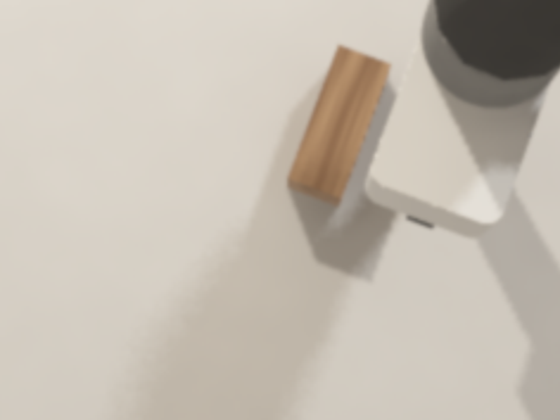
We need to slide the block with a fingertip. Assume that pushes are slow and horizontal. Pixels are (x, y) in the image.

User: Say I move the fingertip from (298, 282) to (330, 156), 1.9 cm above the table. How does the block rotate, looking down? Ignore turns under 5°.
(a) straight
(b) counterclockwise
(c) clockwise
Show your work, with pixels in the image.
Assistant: In the image, it goes mostly up.
The center of mass is at (338, 126).
The push's line passes through the center of mass.
Pushing up, through the center of mass, slides it with almost no turn.
Answer: a
